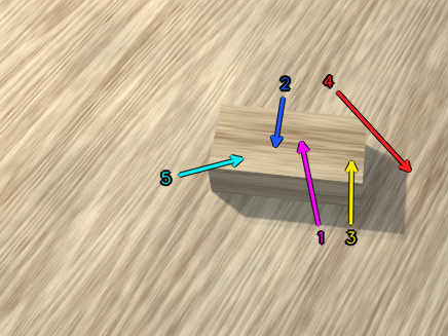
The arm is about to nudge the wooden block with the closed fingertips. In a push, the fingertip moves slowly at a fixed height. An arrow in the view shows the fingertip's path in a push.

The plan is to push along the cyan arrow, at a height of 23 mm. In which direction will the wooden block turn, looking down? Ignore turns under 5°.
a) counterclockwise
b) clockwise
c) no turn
c
